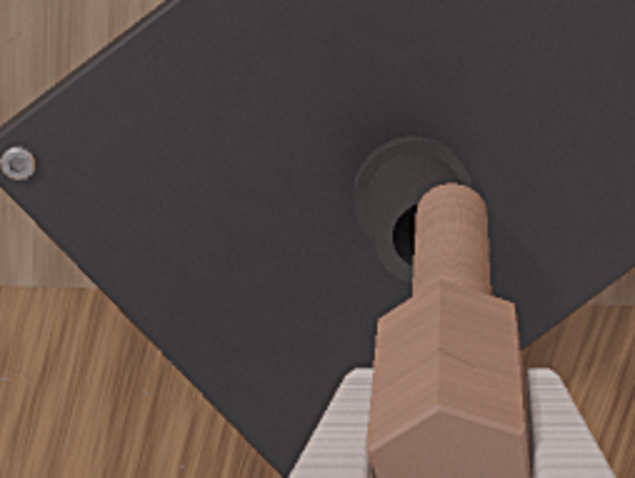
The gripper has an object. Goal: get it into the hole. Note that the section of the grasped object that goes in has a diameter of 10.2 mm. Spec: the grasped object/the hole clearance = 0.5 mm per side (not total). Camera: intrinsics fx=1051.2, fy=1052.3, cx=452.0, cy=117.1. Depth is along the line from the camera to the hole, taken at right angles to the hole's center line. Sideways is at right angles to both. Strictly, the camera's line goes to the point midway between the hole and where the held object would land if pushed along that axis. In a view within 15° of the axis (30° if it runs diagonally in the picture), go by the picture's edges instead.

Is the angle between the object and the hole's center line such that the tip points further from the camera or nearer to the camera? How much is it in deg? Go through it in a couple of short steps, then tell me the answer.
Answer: Tip at (451, 214)
50 mm back along its center line: (451, 470)
If it were straight, that would be at (531, 390)
The difference has a component of 50.9 px further from the camera
At about 8.43 px/mm, that's 50.9 / 8.43 = 6.0 mm
Its rear end leans asin(6.0 / 50) = 7° that way, so its tip points nearer to the camera
Answer: nearer, 7 degrees
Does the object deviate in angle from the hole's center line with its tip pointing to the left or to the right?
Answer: right
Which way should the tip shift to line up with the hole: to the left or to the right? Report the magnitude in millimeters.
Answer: left, 4.6 mm
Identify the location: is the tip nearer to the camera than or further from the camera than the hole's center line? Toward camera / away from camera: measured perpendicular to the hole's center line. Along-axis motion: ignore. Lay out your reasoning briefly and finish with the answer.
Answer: Tip at (451, 214), hole at (427, 235)
Gap along the axis ≈ 11.4 mm
Pushed straight in, it lands at (440, 188)
Its miss has a component of 38.6 px nearer to the camera
Scale that way ≈ 5.9 px/mm
Offset = 38.6 / 5.9 = 6.5 mm
Answer: nearer
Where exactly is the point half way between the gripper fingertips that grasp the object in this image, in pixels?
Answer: (452, 379)
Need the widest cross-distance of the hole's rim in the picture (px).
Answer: 71 px
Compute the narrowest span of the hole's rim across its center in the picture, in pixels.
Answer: 65 px
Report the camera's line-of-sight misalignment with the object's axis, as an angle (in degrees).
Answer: 32 degrees
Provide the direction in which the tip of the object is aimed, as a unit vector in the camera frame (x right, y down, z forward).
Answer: [0.00, -0.45, 0.89]
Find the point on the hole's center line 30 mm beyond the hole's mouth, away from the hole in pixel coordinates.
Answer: (459, 321)
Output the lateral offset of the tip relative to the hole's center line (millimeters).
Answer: 8.0 mm
